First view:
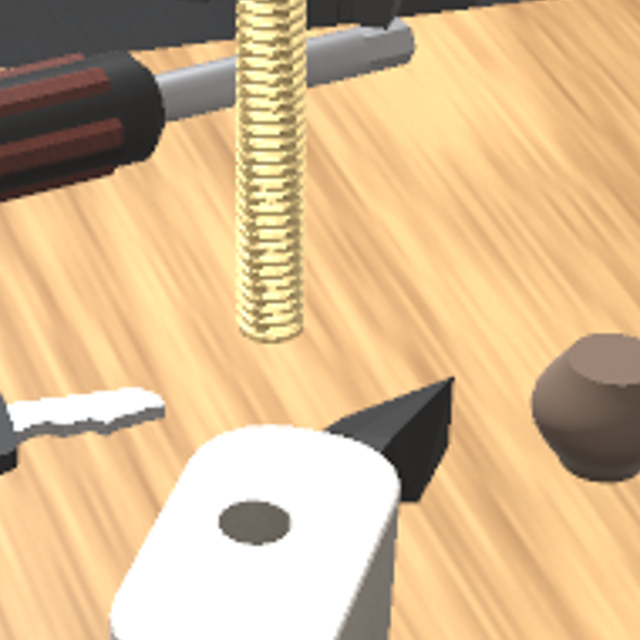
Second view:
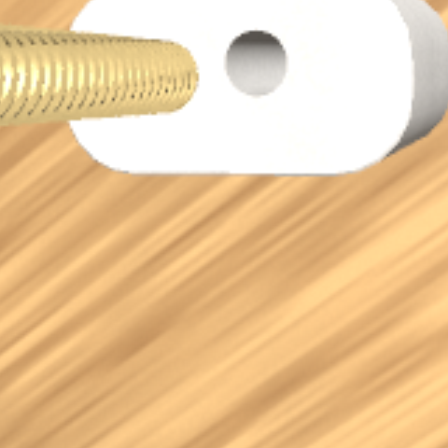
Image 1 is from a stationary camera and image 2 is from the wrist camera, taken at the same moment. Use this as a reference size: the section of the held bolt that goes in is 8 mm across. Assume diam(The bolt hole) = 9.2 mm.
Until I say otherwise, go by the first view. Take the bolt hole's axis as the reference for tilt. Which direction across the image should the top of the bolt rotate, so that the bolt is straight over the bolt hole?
Right

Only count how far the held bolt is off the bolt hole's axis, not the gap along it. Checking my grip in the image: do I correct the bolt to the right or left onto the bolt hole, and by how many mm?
Left, 1 mm

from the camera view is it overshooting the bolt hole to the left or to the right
to the right

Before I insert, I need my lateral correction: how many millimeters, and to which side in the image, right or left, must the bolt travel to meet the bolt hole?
1 mm, left
